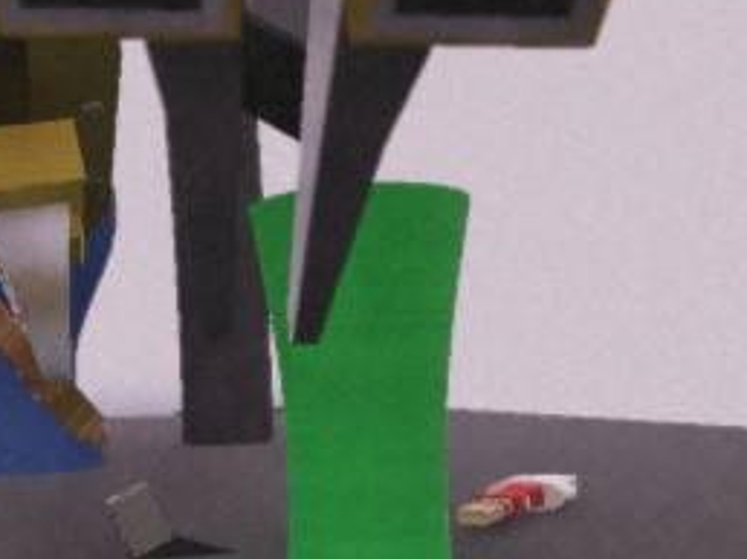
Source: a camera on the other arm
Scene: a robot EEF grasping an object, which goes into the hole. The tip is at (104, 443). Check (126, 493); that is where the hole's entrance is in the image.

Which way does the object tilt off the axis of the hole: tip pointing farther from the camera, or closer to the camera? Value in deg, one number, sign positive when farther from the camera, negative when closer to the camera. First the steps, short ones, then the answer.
If it were straight, the object would be seen about 83° from end-on
It's seen about 62° from end-on
Its tail end leans 83 - 62 = 21° closer to the camera, so its tip points farther from the camera
Final answer: 21
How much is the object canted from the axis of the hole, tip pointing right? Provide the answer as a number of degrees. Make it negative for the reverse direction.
15
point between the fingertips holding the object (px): (58, 388)
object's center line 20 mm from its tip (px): (55, 389)
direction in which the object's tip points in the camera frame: [0.52, 0.69, 0.50]
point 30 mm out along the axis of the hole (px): (73, 382)
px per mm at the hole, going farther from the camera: 0.7
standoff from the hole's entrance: 12.2 mm
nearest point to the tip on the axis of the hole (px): (104, 448)
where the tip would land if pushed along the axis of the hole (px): (124, 486)
